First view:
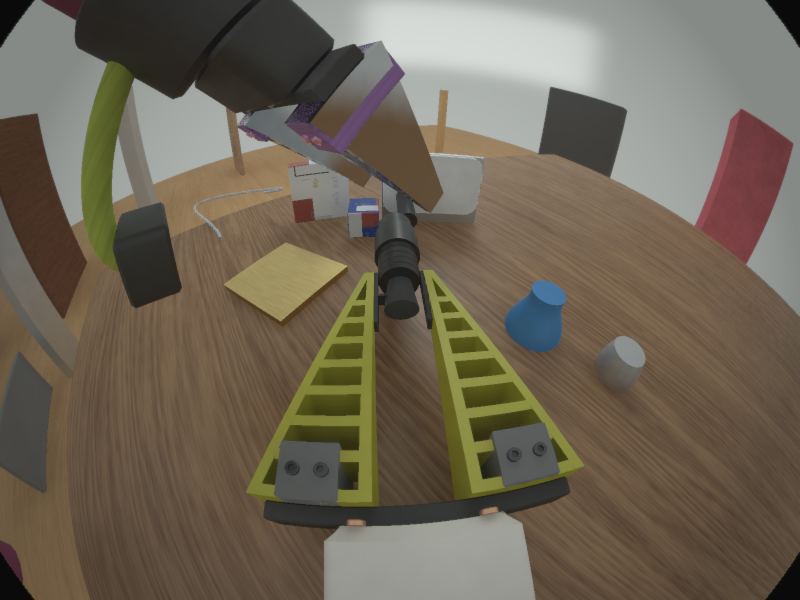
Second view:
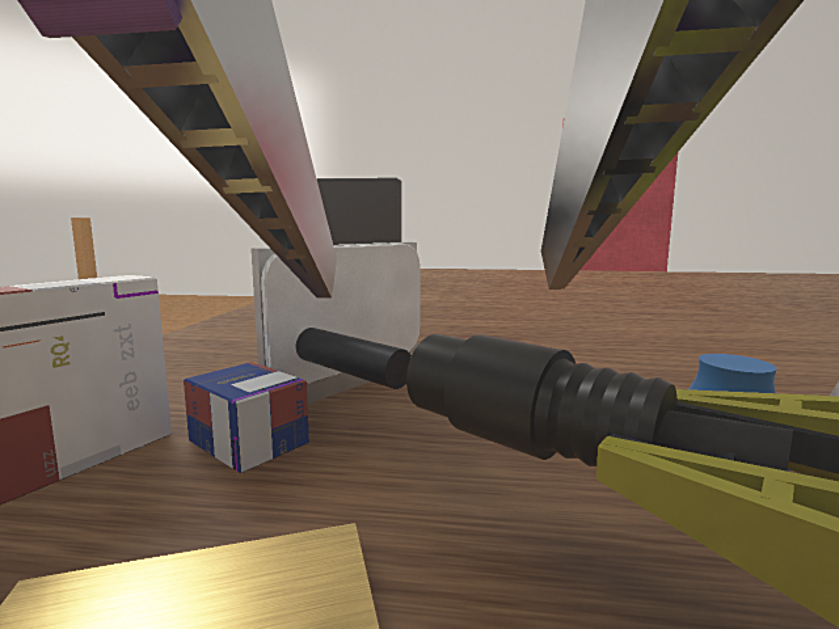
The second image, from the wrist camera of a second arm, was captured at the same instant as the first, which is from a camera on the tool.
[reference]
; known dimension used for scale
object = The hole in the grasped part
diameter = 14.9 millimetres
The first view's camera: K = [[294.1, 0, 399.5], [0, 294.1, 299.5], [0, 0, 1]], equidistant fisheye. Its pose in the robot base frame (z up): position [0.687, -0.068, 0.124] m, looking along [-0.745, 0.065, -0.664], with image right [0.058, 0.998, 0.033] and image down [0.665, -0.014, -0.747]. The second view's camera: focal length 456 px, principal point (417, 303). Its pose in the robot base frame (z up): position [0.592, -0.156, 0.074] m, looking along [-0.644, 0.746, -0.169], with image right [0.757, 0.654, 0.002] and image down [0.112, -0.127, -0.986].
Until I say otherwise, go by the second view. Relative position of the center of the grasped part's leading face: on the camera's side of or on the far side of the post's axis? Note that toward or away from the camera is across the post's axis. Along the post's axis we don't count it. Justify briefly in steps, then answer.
The second view: leading end at (431, 371), post at (399, 369)
The first view: leading end at (394, 226), post at (408, 221)
Let g be the gap along the axis, d the offset away from the second view's camera, and s the offset downward in the second view
s ≈ -2.0 mm
In the second view it looks 8.8 mm out along the axis: 0.76 g + 0.65 d + 0.01 s = 8.8
In the first view it looks -9.5 mm across the axis (right is positive): 0.81 d - 0.58 s = -9.5
Solving: g = 22.9 mm, d = -13.2 mm
=> Camera's side

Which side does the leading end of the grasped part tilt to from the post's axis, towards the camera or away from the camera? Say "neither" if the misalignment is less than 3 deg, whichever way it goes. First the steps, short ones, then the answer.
Leading end at (431, 371)
50 mm back along its center line: (611, 419)
If it were straight, that would be at (611, 419)
The difference has a component of 0.2 px towards the camera
At about 1.36 px/mm, that's 0.2 / 1.36 = 0.1 mm
Its tail end leans asin(0.1 / 50) = 0° that way
=> neither

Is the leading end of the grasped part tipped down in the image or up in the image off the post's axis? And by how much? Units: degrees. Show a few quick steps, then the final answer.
Leading end at (431, 371)
50 mm back along its center line: (611, 419)
If it were straight, that would be at (611, 419)
The difference has a component of 0.3 px down in the image
At about 4.71 px/mm, that's 0.3 / 4.71 = 0.1 mm
Its tail end leans asin(0.1 / 50) = 0° that way
=> 0 deg
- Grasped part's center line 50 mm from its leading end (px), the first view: (398, 271)
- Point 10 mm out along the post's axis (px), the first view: (409, 227)
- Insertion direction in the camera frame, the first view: [-0.06, -0.67, 0.74]
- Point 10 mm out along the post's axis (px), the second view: (422, 375)
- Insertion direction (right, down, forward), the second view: [-0.76, -0.11, 0.64]
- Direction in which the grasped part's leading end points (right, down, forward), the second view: [-0.75, -0.11, 0.65]
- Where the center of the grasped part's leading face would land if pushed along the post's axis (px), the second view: (375, 356)
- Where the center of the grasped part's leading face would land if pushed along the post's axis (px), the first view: (393, 212)

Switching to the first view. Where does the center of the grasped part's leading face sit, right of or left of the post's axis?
Left
